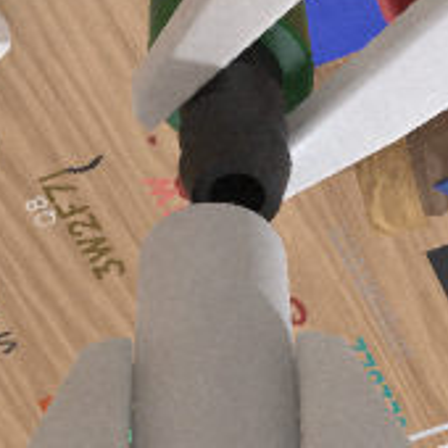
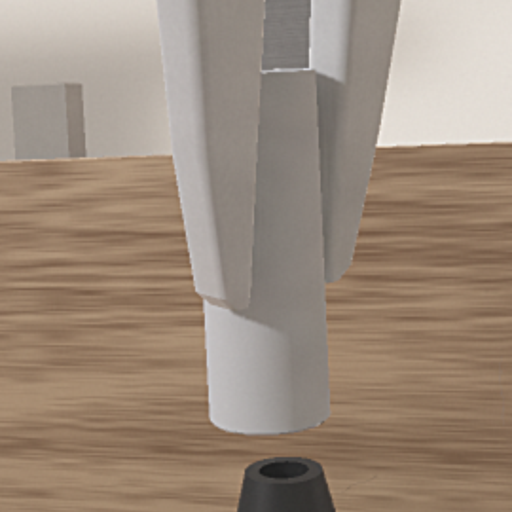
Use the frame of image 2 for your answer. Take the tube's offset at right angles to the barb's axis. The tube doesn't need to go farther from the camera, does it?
No, it doesn't.

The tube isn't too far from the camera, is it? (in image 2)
Yes, it is.

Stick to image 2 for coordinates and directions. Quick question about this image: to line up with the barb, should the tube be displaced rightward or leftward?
It should be displaced rightward.

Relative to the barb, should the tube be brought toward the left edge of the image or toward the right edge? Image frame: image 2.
It should be brought toward the right edge.
